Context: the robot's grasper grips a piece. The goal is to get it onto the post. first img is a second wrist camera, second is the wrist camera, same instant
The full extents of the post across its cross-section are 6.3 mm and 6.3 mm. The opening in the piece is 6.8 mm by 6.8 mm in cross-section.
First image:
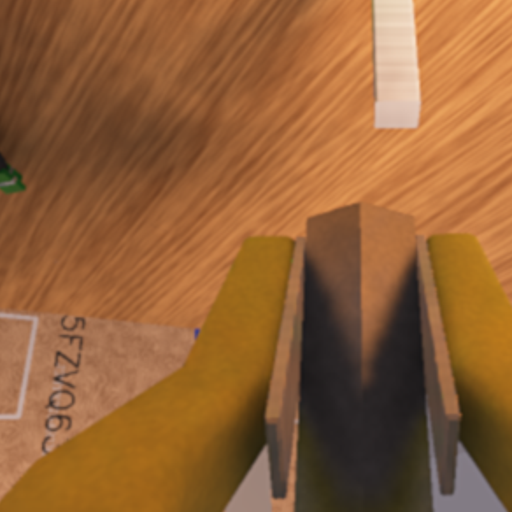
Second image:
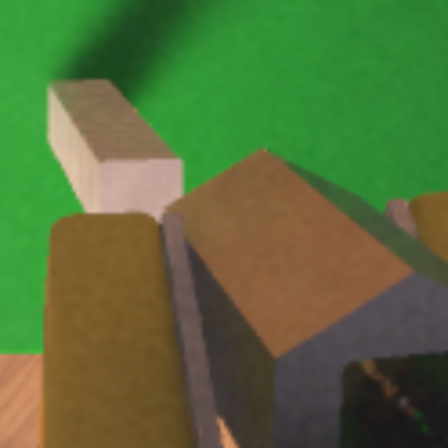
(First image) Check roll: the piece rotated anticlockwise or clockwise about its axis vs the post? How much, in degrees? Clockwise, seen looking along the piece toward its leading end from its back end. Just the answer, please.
0°
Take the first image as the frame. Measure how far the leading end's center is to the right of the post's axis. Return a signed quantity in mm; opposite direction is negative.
-5.4
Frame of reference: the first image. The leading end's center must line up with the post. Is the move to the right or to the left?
Right
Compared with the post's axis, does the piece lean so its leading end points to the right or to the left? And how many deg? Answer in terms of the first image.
0°
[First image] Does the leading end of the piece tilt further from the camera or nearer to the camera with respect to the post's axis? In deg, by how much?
0°
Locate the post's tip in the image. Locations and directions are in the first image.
(397, 115)
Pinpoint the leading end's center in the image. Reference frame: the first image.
(360, 229)
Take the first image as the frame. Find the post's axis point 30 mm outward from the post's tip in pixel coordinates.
(407, 318)
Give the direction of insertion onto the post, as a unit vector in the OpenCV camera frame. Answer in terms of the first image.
[-0.02, -0.84, 0.55]
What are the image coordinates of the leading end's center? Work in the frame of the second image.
(260, 255)
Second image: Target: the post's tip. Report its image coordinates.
(140, 200)
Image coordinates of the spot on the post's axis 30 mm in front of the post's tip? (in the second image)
(211, 301)
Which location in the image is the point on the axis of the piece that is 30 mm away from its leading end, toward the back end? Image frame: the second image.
(382, 391)
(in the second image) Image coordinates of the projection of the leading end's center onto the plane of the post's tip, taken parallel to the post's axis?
(210, 200)
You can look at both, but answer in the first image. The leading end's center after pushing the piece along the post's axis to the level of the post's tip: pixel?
(359, 114)
